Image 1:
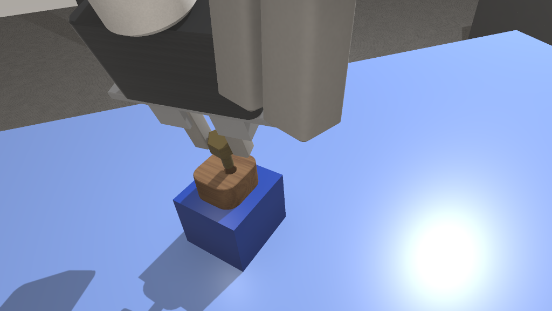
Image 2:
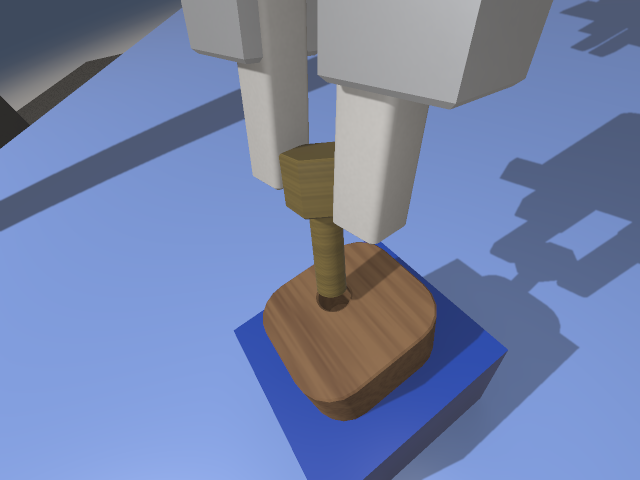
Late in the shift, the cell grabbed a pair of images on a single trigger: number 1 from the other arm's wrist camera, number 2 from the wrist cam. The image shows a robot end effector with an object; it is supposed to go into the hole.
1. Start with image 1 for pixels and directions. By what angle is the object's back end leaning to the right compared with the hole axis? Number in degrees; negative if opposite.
-3
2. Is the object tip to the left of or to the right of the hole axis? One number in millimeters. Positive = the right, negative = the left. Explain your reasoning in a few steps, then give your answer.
Lower end at (228, 164), hole at (230, 169)
Gap along the axis ≈ 5.2 mm
Pushed straight in, it lands at (229, 169)
Its miss has a component of 0.5 px to the left
Scale that way ≈ 1.32 px/mm
Offset = 0.5 / 1.32 = 0.4 mm
So: -0.4
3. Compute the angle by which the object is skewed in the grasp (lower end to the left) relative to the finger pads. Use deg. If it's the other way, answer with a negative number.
10
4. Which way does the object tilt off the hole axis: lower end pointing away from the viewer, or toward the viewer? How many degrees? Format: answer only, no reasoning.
away, 22 degrees
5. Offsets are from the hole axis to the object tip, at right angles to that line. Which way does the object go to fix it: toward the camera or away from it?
Toward the camera, 0.6 mm.
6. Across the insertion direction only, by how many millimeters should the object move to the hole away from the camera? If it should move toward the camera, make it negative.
-0.6 mm
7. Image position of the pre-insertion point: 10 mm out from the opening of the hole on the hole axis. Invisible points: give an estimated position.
(228, 159)
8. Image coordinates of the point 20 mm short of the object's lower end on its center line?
(224, 151)
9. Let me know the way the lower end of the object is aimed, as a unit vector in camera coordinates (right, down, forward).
[0.03, 0.48, 0.88]
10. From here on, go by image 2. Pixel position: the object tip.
(331, 288)
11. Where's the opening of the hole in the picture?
(334, 295)
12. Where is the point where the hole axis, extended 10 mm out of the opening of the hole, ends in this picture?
(327, 276)
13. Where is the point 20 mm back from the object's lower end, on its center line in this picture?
(326, 223)
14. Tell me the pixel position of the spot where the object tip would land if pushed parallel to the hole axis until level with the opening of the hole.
(335, 297)
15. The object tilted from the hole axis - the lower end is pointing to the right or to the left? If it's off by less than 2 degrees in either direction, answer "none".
left
